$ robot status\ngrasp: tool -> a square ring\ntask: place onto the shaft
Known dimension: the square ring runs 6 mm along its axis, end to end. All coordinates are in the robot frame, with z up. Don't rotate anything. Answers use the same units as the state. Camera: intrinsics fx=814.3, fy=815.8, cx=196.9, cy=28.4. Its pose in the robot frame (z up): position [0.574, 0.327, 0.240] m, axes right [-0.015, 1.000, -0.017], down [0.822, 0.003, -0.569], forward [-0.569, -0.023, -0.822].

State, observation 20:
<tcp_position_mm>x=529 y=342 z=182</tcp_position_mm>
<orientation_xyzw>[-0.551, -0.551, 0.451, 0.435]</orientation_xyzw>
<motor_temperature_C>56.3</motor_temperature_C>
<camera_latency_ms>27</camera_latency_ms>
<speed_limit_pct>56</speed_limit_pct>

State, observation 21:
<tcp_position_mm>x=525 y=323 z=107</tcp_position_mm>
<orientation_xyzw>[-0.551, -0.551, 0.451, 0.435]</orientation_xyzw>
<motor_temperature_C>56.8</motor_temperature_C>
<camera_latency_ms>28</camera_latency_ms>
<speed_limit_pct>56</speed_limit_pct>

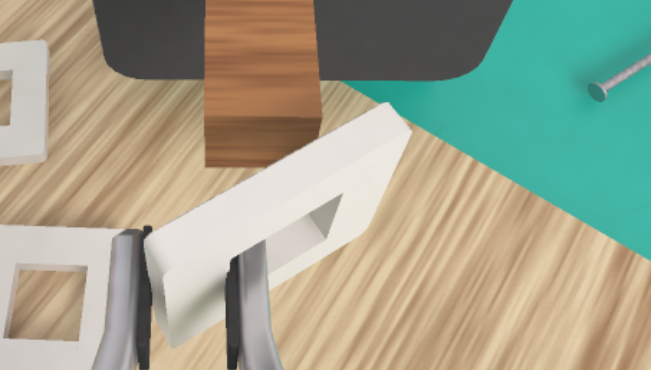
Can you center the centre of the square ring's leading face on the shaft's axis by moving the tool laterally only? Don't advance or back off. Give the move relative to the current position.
x=0 y=0 z=0
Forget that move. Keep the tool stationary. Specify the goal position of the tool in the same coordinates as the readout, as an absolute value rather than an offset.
x=525 y=323 z=107
